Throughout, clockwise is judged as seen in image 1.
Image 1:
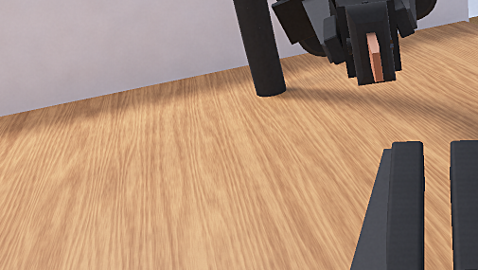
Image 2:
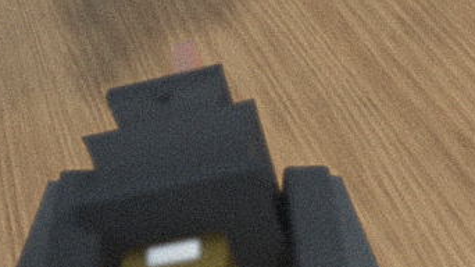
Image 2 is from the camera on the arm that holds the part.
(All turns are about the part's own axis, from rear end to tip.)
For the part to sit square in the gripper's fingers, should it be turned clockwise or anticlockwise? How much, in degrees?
anticlockwise, 15°
